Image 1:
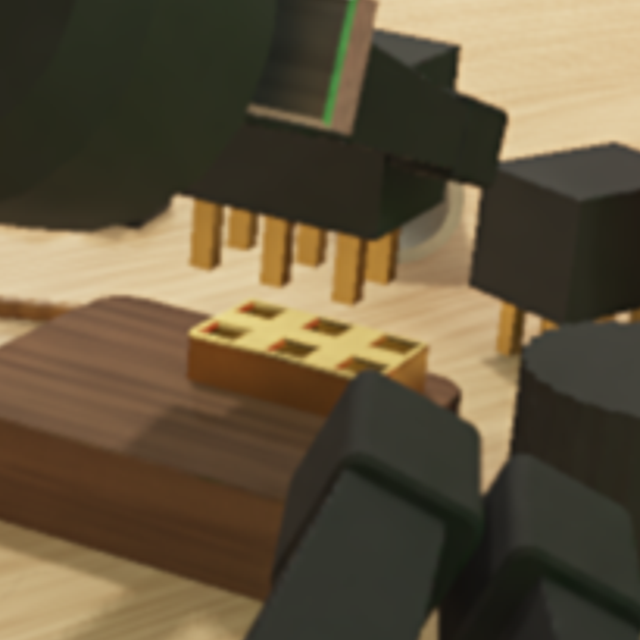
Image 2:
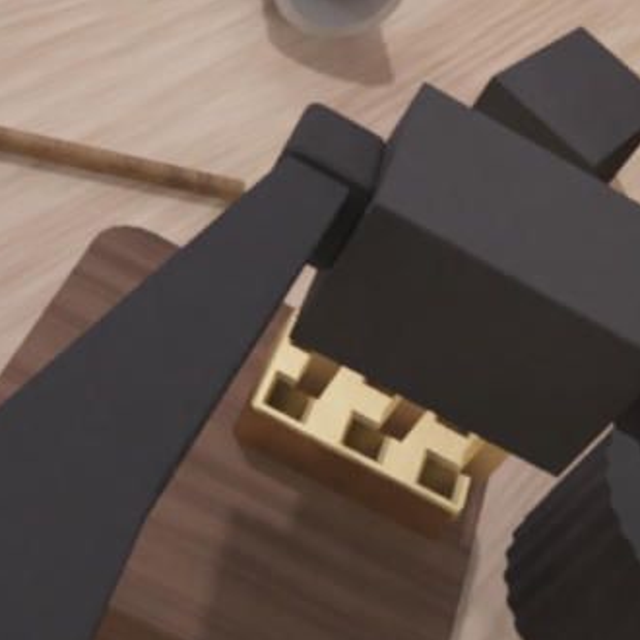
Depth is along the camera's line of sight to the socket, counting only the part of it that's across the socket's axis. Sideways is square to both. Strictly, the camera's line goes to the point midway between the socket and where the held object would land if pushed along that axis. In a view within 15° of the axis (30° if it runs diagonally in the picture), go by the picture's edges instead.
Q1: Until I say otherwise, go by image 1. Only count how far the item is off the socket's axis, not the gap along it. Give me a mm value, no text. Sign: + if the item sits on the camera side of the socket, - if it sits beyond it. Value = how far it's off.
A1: 7.0

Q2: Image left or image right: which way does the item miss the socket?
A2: Image left
